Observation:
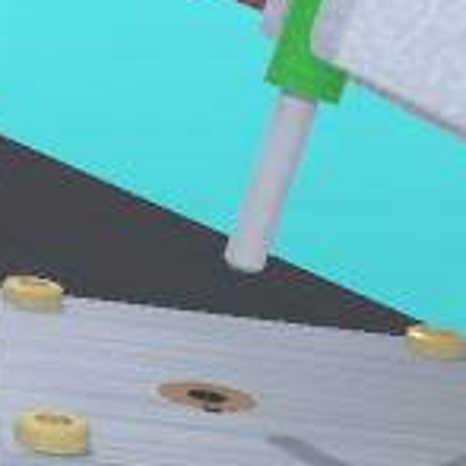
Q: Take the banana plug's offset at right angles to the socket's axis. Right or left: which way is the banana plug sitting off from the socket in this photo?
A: right

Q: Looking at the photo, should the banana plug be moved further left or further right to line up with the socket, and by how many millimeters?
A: Further left, 1.4 mm

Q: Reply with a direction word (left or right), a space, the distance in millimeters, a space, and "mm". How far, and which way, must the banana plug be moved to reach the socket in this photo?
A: left 1.4 mm

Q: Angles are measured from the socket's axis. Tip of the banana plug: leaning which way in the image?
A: Left
